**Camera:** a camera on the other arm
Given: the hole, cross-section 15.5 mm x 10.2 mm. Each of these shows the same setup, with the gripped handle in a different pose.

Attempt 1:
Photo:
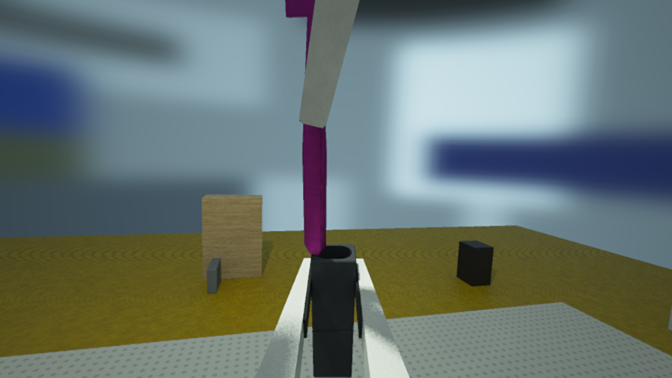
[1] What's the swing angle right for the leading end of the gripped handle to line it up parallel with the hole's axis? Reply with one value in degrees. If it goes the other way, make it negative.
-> +1
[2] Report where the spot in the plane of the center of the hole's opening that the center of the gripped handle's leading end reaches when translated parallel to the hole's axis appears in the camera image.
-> (315, 255)
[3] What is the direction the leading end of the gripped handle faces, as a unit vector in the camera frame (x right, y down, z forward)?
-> [-0.02, 0.93, 0.37]

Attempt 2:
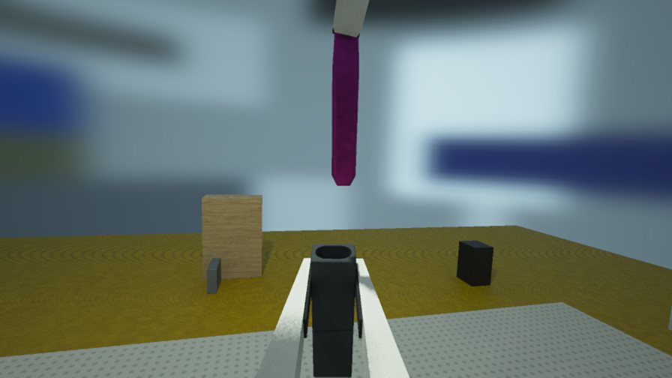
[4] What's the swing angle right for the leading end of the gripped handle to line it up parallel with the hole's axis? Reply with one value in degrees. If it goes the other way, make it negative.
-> 0
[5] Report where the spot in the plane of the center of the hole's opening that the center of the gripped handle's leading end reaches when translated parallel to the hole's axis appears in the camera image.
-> (342, 248)
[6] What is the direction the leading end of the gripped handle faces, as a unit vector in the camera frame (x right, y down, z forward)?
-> [-0.01, 0.93, 0.36]

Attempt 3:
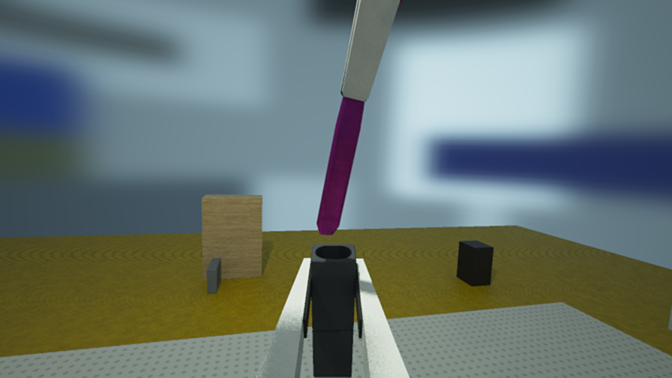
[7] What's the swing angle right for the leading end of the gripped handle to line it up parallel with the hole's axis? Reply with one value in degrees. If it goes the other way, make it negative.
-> +11
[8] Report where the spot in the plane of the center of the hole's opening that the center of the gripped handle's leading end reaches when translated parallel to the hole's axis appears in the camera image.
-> (326, 255)
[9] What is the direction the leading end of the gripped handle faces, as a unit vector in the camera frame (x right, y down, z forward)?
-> [-0.20, 0.94, 0.29]

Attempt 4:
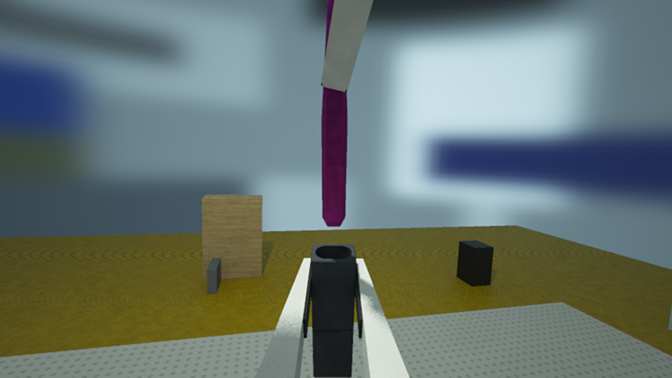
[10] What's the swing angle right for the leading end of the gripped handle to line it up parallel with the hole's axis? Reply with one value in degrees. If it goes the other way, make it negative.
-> 0
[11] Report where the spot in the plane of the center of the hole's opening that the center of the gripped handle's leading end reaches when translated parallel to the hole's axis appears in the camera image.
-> (333, 252)
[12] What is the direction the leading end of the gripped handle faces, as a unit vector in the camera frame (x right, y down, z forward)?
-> [-0.01, 0.93, 0.36]

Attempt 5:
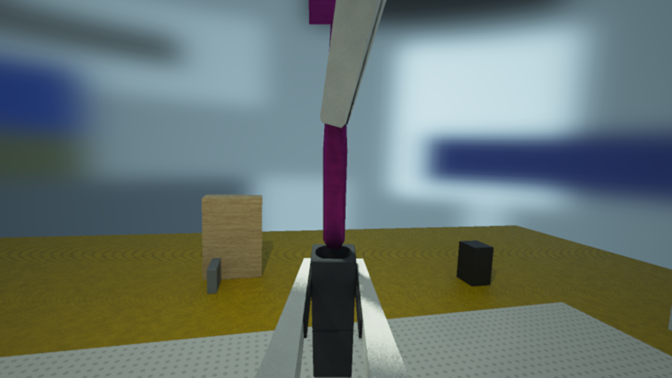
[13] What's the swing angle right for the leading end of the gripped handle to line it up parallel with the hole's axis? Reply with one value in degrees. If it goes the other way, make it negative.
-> 0
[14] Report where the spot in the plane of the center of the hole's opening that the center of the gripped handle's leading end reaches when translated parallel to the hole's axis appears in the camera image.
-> (333, 247)
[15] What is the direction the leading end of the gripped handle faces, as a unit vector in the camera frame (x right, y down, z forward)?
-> [-0.01, 0.93, 0.36]

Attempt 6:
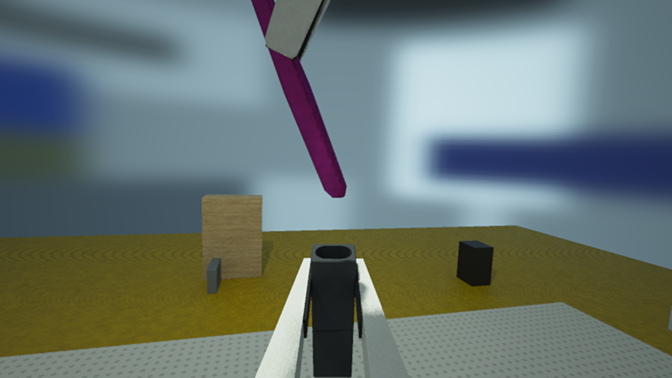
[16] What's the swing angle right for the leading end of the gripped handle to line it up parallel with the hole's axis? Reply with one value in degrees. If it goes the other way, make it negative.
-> -19
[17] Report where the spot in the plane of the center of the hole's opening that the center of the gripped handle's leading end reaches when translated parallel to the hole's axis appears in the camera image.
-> (337, 253)
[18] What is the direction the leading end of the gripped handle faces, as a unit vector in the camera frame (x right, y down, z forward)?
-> [0.31, 0.79, 0.52]

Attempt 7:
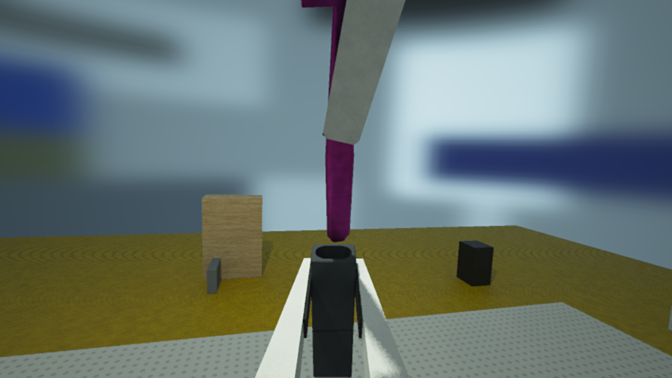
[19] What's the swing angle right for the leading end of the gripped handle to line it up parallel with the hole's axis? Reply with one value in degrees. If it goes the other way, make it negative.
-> 0
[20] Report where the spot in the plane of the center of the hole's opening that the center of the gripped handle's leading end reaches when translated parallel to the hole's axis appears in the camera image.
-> (338, 252)
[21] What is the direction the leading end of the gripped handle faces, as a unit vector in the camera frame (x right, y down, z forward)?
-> [-0.01, 0.73, 0.68]

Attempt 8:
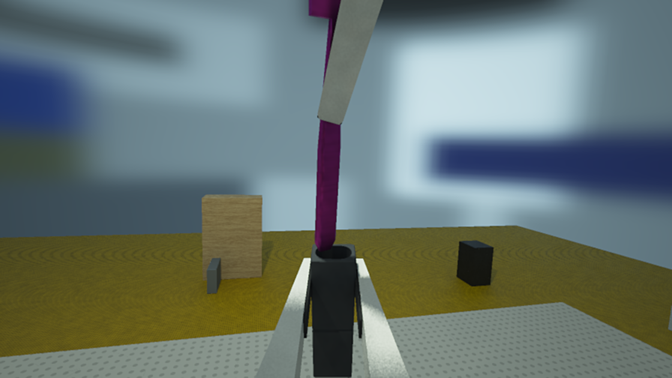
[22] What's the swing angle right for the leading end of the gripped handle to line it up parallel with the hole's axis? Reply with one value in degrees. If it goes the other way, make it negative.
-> +2
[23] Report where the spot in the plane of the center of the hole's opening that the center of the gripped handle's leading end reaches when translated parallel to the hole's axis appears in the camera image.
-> (324, 252)
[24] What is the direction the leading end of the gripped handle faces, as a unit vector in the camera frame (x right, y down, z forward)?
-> [-0.05, 0.94, 0.33]
